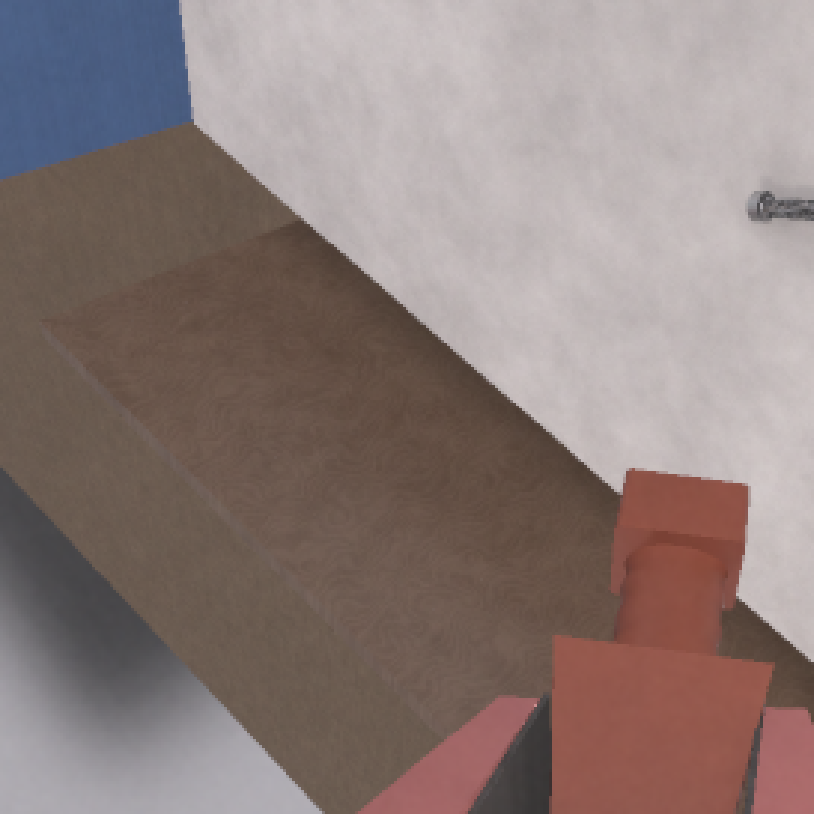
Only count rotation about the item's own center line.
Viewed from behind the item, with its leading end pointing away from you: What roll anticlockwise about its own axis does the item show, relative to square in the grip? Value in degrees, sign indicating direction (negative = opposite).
-8.5
